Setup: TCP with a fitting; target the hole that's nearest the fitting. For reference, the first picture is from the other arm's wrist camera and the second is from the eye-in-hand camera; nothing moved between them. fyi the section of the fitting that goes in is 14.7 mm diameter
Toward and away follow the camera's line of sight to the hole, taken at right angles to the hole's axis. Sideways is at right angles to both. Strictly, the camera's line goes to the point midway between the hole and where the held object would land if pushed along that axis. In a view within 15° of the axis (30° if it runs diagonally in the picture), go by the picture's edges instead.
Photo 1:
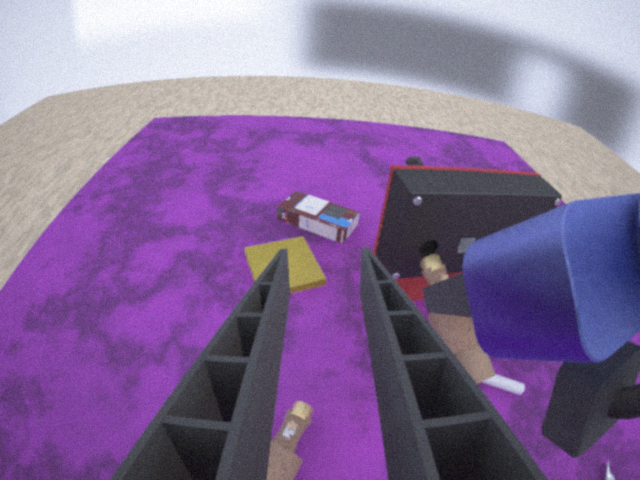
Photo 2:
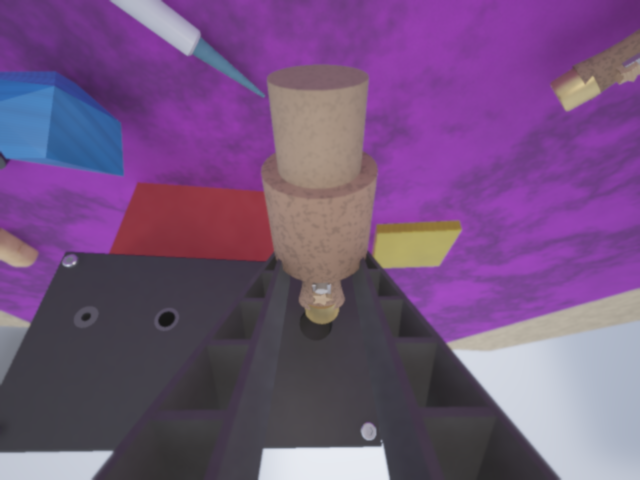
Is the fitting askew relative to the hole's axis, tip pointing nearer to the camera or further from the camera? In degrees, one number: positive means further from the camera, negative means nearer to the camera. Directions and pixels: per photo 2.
-14
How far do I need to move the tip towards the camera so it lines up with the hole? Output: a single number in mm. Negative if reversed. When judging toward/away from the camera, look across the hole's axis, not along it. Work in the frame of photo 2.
4.6
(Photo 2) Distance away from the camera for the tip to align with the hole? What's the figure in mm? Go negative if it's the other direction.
-4.6
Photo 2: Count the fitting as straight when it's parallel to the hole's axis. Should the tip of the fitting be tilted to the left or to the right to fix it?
The tip should be tilted to the left.
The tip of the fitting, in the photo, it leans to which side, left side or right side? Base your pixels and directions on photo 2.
right
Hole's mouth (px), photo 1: (428, 248)
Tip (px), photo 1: (429, 259)
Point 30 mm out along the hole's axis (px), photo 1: (446, 277)
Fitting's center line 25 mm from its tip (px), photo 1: (442, 290)
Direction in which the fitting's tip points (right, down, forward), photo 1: [-0.26, -0.84, 0.48]
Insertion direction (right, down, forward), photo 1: [-0.18, -0.65, 0.74]
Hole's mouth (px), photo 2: (316, 323)
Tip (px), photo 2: (321, 309)
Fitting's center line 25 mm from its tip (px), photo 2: (321, 272)
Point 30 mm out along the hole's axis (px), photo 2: (324, 303)
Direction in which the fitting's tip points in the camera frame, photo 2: [0.01, 0.74, 0.67]
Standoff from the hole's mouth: 7.2 mm
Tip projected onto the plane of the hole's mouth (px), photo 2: (320, 314)
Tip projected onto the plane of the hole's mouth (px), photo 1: (425, 252)
